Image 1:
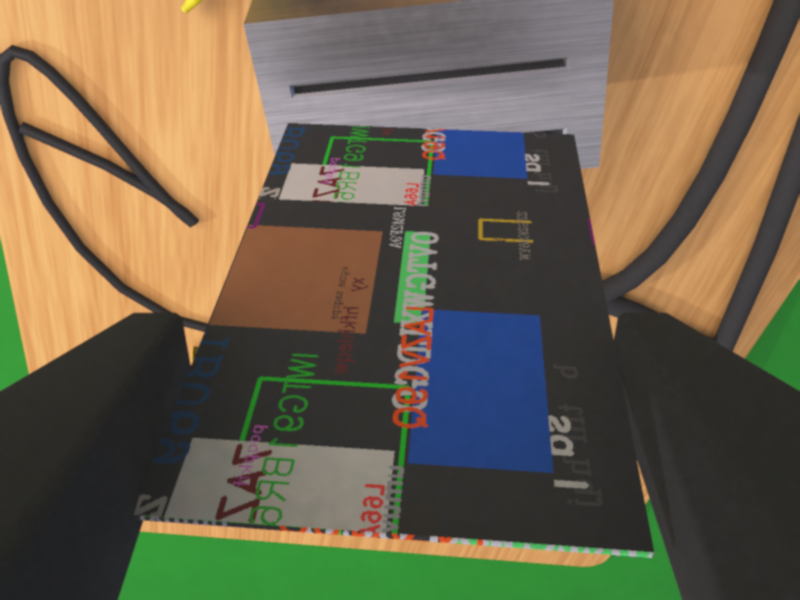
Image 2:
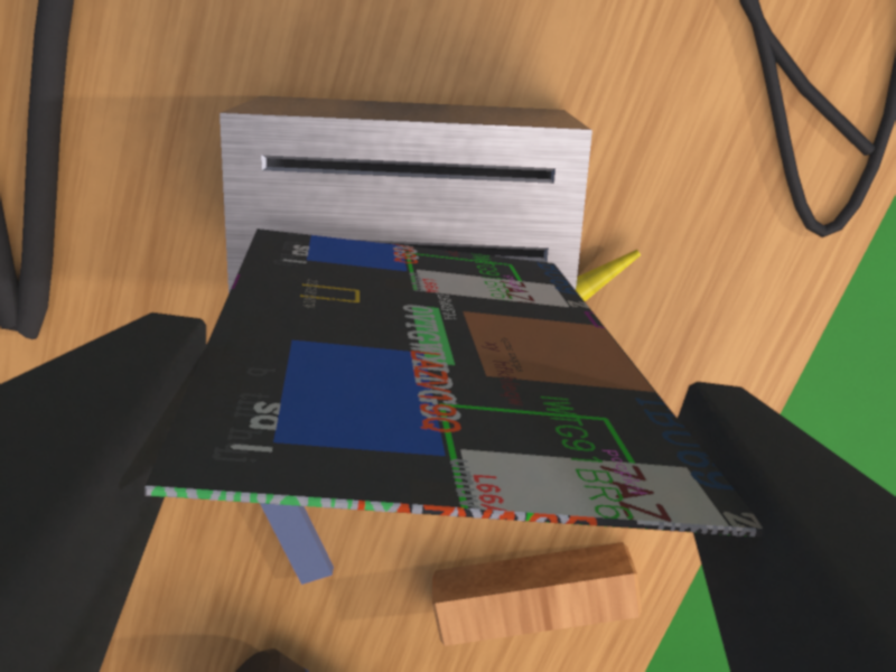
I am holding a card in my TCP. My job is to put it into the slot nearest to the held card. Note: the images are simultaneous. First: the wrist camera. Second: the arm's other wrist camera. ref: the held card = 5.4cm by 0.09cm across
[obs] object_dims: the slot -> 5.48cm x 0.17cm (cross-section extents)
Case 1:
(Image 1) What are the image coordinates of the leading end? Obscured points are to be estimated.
(429, 130)
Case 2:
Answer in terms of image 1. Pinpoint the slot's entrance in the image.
(429, 78)
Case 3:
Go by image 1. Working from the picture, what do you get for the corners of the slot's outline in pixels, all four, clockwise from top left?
(296, 87), (563, 60), (563, 68), (297, 95)
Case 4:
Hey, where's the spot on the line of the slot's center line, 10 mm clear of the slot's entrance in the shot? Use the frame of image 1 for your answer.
(431, 100)
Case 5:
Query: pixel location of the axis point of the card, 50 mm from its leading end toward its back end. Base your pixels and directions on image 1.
(411, 305)
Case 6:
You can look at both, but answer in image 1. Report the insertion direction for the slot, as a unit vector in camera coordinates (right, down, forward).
[-0.02, -0.66, 0.75]
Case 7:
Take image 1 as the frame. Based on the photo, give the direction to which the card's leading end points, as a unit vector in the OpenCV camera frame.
[0.08, -0.66, 0.75]
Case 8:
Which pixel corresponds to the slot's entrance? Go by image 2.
(406, 248)
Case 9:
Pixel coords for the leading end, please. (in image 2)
(409, 248)
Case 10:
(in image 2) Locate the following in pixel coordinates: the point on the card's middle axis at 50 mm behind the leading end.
(434, 353)
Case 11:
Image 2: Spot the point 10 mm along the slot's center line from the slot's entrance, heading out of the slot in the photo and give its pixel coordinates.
(404, 262)
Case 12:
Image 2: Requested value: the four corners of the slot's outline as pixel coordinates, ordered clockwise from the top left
(271, 239), (541, 250), (541, 258), (271, 247)
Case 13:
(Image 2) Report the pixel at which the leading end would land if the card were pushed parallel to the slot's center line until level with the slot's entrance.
(411, 229)
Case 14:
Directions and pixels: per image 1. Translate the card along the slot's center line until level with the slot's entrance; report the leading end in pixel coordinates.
(426, 96)
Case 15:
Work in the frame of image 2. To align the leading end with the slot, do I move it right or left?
left
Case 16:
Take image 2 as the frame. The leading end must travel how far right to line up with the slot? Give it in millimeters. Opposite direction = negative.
-1.0
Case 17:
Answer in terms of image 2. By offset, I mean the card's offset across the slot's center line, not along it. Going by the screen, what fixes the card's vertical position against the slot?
Bring it lower
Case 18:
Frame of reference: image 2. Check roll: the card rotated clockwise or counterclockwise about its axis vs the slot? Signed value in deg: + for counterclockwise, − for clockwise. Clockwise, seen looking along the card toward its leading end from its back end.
-5.8
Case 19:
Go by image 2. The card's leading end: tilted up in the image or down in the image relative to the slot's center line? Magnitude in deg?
up, 0.6°
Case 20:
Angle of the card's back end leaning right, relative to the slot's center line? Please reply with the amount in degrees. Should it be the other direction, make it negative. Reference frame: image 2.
5.6
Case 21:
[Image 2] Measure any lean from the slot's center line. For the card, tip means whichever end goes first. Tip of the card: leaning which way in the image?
Left
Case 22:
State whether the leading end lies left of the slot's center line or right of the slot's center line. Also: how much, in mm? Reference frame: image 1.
left, 1.0 mm
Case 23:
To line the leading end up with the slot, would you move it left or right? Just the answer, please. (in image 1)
right
